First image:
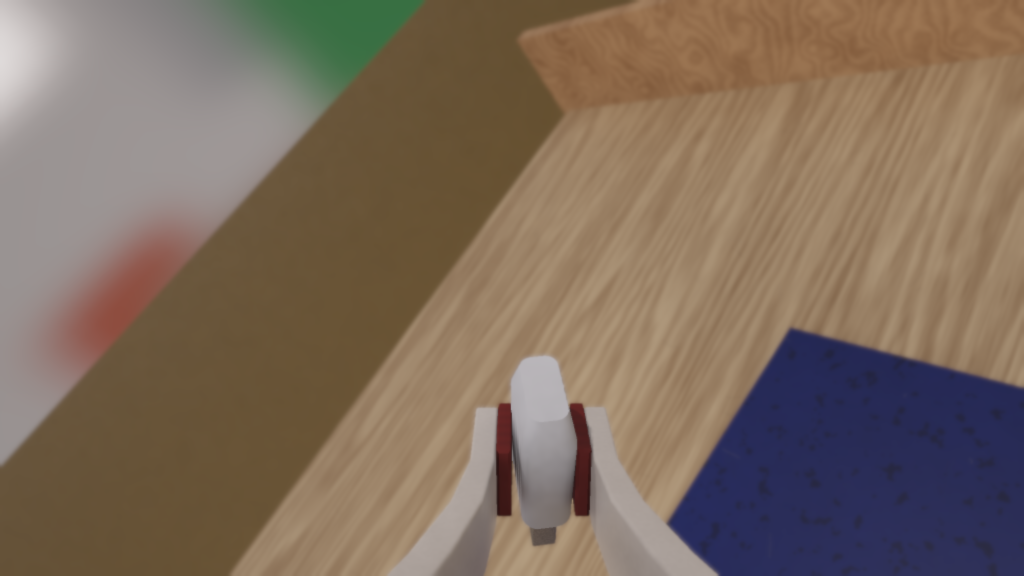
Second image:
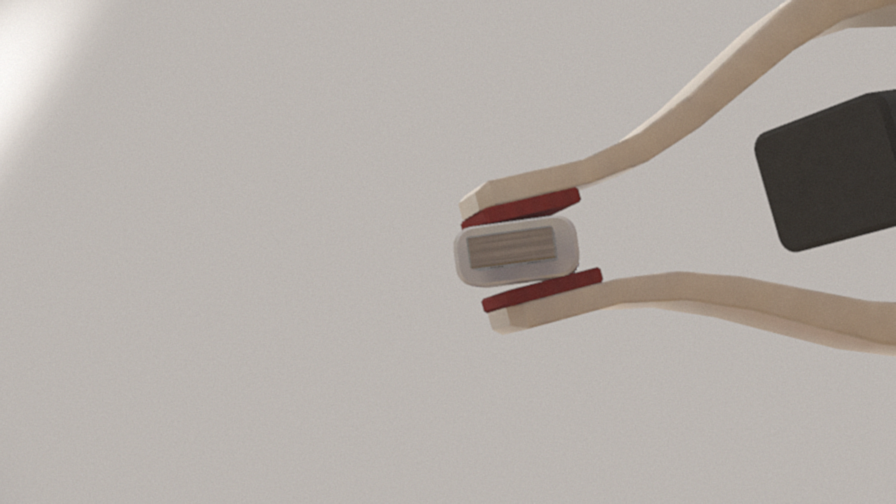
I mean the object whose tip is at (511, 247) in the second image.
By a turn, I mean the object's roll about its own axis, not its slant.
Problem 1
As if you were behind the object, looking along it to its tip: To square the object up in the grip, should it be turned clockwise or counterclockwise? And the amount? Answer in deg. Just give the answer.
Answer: Clockwise, 8°
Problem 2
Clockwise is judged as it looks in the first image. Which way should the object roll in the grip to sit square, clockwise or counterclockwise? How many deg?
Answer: Clockwise, 8°
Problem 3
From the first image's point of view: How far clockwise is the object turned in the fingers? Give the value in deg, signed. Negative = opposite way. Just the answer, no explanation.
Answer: -8
